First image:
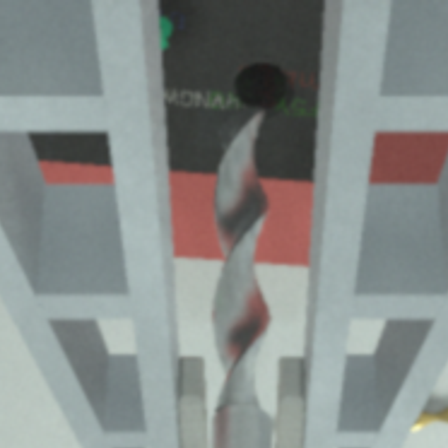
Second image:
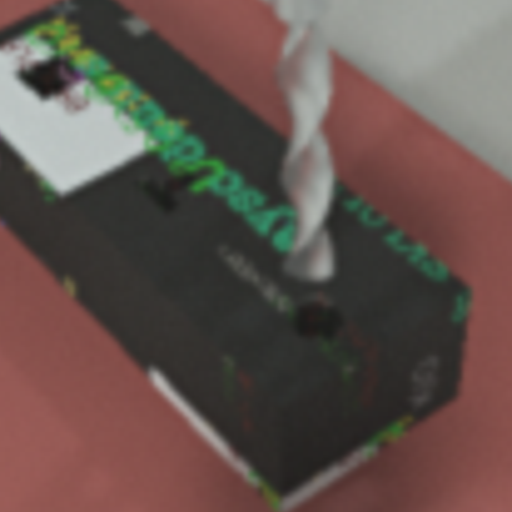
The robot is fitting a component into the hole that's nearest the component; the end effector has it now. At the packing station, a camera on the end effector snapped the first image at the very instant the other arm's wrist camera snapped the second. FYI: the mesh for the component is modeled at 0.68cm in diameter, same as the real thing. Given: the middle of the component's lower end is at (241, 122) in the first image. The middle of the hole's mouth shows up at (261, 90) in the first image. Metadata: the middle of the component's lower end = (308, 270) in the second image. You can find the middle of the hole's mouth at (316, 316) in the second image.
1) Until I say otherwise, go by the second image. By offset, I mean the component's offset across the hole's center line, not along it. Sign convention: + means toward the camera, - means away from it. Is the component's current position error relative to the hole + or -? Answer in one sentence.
The error is -.
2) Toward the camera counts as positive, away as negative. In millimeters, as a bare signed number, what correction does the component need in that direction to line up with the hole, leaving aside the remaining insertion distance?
2
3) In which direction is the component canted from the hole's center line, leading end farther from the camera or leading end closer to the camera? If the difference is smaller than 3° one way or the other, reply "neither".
neither
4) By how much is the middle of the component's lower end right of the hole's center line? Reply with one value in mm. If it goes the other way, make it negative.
-1
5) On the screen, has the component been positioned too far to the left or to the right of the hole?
It has been positioned too far to the left.
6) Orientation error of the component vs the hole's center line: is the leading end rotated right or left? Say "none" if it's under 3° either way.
none
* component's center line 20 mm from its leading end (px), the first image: (241, 247)
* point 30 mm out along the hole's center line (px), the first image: (265, 268)
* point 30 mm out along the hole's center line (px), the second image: (321, 154)
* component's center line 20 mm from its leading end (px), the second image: (305, 163)
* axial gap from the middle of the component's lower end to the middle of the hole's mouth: 7 mm
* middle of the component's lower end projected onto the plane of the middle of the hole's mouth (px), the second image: (307, 304)
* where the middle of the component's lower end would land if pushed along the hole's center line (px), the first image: (241, 85)
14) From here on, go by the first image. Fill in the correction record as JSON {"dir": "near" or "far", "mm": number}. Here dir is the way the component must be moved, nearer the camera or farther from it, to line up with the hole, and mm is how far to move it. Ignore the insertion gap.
{"dir": "far", "mm": 1}
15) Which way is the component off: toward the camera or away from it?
Toward the camera, 1 mm.
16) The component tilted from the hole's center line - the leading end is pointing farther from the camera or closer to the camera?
closer
